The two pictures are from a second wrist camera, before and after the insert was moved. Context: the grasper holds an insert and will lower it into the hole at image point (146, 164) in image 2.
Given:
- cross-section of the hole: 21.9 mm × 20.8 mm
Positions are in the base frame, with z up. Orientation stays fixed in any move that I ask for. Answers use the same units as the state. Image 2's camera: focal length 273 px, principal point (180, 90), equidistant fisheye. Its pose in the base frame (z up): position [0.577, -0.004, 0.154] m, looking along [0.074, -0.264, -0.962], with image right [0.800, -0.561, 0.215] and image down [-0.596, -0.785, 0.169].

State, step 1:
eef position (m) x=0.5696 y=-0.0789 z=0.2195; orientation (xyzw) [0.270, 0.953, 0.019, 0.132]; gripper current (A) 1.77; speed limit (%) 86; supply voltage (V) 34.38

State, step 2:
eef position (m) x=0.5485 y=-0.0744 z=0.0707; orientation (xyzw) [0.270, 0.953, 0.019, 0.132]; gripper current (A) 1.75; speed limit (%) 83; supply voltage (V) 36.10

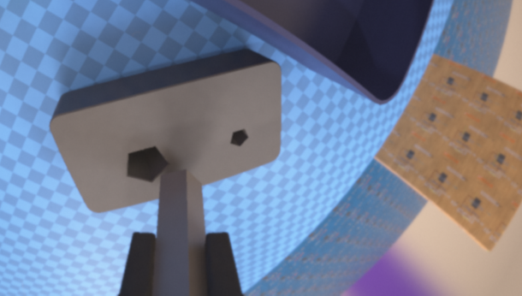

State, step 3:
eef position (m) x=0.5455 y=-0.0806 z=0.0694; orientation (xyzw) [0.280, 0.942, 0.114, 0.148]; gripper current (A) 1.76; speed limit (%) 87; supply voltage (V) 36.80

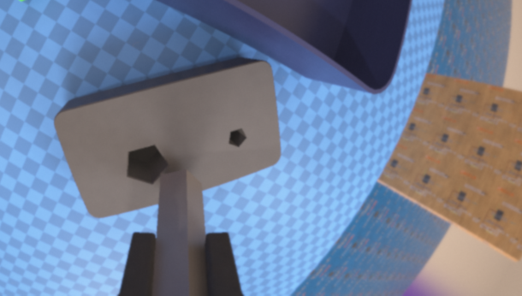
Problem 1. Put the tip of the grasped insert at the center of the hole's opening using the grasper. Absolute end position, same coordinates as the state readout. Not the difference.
x=0.5377 y=-0.0644 z=0.0630
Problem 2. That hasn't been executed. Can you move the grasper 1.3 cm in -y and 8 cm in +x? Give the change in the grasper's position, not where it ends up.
x=0.0800 y=-0.0130 z=0.0000
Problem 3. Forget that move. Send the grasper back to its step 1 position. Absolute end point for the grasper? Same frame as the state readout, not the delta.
x=0.5696 y=-0.0789 z=0.2195
